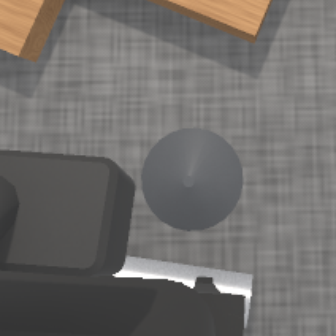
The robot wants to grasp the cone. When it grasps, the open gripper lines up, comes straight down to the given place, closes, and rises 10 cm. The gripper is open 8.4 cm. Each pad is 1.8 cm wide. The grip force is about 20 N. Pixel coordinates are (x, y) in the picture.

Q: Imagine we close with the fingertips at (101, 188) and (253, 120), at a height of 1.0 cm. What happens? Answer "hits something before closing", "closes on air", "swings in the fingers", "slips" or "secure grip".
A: slips
